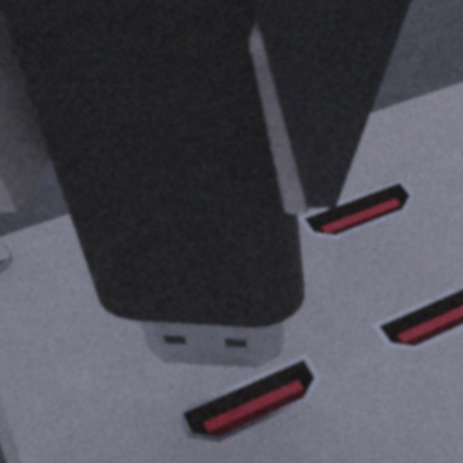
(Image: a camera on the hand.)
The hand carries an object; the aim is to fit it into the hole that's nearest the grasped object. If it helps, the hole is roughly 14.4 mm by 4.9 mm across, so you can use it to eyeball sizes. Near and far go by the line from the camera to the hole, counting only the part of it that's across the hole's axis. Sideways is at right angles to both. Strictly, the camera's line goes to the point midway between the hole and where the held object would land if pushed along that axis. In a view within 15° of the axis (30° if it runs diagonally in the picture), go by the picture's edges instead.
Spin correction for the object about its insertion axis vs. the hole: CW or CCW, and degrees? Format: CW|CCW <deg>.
CCW 33
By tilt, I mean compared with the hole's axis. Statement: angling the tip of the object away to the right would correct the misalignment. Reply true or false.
true
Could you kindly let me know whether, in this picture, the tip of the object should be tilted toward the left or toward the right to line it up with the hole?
The tip should be tilted toward the right.
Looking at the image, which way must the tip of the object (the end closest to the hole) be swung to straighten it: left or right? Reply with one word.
right
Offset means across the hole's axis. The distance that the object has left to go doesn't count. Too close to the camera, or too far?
Too far.
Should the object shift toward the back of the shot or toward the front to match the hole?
Toward the front
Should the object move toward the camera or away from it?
toward
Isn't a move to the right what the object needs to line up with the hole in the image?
Yes
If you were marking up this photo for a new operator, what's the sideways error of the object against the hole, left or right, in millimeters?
Left, 2 mm
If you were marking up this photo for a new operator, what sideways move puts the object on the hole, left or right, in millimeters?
Right, 2 mm
